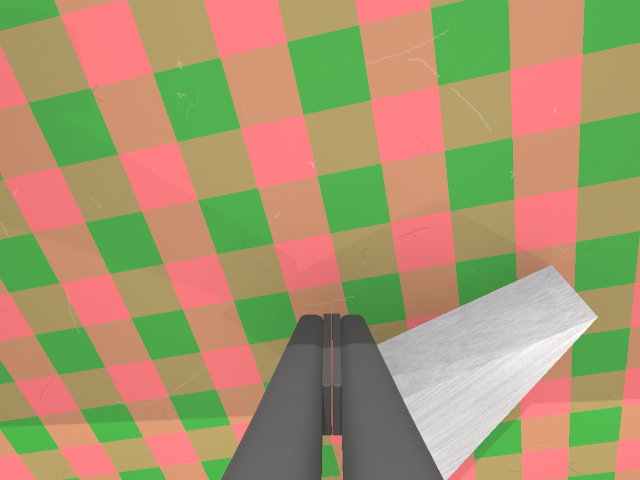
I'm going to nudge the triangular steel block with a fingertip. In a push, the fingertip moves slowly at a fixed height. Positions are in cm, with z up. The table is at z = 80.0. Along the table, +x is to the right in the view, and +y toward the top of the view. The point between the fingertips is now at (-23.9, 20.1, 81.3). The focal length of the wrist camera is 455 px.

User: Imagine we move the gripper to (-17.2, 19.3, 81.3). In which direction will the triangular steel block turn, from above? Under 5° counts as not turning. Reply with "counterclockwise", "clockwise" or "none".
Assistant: clockwise

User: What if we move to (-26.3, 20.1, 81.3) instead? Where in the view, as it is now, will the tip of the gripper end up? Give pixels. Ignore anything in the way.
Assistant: (250, 335)
